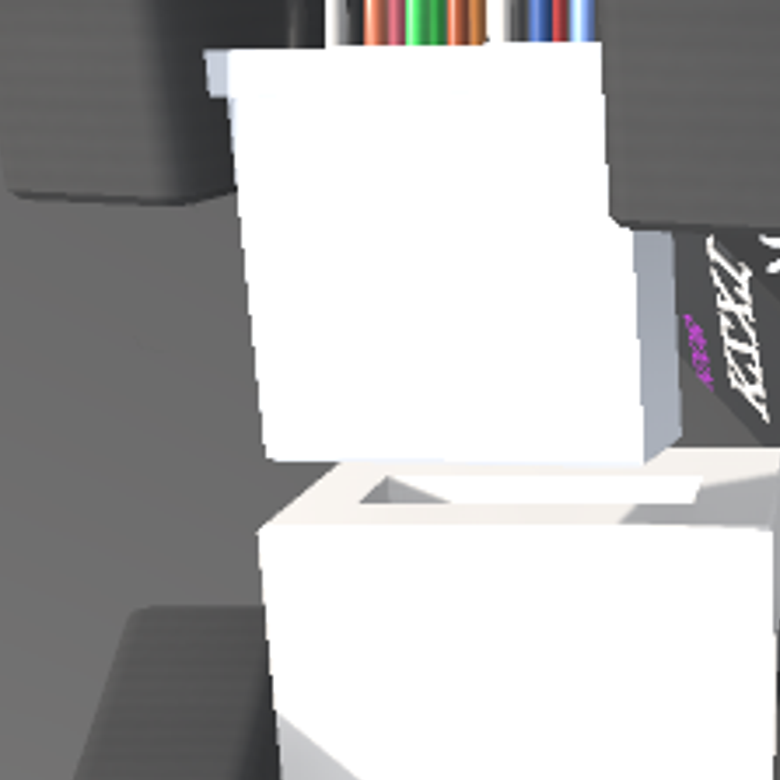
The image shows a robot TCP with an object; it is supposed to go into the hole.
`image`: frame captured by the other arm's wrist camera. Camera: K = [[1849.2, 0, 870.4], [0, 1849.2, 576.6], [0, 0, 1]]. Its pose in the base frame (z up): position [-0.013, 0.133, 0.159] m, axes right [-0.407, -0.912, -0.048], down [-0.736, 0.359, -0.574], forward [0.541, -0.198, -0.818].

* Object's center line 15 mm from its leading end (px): x=453, y=139
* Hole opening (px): x=535, y=488
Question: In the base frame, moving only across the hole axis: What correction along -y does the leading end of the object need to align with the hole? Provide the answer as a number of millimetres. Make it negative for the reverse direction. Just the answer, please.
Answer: 4.7
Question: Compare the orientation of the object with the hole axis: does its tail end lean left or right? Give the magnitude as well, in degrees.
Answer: Left, 1°
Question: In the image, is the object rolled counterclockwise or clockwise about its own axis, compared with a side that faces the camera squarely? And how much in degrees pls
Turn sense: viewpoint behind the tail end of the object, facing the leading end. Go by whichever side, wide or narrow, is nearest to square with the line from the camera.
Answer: Clockwise, 22°
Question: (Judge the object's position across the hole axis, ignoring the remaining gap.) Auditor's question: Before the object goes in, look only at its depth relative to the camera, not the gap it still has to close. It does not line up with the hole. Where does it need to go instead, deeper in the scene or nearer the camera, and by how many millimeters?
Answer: Deeper in the scene, 17.8 mm
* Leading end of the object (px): x=477, y=451
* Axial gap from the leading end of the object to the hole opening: 6.4 mm
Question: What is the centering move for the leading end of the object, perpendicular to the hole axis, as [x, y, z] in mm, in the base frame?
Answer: [13.4, -4.7, -11.2]
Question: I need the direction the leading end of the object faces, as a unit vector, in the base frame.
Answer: [-0.57, 0.28, -0.77]
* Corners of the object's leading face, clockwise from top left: x=266, y=461, x=327, y=436, x=681, y=441, x=644, y=468
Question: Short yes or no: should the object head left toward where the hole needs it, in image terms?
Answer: No
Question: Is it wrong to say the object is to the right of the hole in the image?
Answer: Yes
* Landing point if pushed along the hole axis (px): x=485, y=575
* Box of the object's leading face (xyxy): [266, 436, 681, 468]
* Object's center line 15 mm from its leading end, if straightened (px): x=458, y=139
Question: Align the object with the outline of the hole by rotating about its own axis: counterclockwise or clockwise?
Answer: Counterclockwise
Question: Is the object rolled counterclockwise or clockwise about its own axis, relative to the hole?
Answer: Clockwise
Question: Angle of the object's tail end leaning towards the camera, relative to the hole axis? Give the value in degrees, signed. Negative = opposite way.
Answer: -1
